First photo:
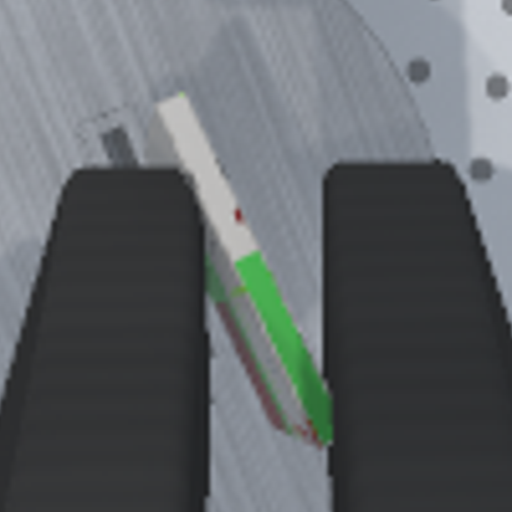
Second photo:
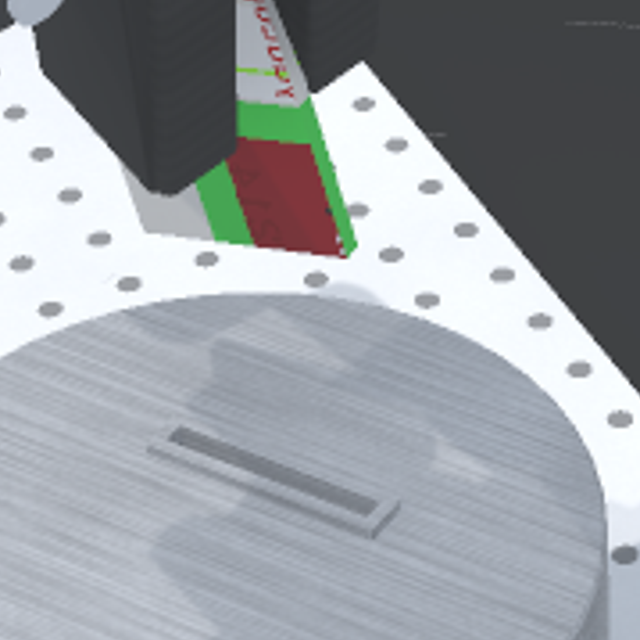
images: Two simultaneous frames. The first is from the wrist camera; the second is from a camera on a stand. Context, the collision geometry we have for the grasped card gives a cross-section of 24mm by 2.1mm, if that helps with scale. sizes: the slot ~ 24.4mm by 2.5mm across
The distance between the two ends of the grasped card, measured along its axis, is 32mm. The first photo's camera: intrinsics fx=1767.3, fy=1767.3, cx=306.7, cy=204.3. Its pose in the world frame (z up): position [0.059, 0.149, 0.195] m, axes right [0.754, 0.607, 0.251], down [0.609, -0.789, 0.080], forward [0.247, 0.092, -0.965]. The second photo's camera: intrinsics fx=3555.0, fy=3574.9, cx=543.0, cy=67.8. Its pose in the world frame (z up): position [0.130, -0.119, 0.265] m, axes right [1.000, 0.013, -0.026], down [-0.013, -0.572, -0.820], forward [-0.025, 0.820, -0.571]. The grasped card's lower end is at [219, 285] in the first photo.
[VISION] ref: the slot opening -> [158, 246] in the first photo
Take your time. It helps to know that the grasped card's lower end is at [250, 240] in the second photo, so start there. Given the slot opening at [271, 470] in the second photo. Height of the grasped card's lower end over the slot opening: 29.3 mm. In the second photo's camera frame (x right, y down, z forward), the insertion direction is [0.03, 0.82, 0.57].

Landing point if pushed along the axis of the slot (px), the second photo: [271, 471]
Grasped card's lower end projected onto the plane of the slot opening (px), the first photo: [157, 247]
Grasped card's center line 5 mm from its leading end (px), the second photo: [235, 198]
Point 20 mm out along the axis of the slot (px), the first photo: [198, 271]
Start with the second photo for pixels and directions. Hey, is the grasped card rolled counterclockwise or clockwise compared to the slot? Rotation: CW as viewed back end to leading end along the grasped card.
Counterclockwise
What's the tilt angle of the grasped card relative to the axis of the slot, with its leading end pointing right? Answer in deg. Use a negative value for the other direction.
11
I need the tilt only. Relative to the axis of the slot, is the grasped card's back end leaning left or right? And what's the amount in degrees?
11° left
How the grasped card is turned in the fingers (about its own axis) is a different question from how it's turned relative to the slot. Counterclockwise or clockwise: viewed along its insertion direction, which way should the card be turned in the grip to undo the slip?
It should be turned clockwise in the grip.
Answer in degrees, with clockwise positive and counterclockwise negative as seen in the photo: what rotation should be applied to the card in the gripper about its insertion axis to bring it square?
+25°
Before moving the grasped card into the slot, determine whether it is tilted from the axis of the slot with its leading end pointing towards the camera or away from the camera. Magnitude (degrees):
4° towards
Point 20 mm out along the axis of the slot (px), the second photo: [257, 315]
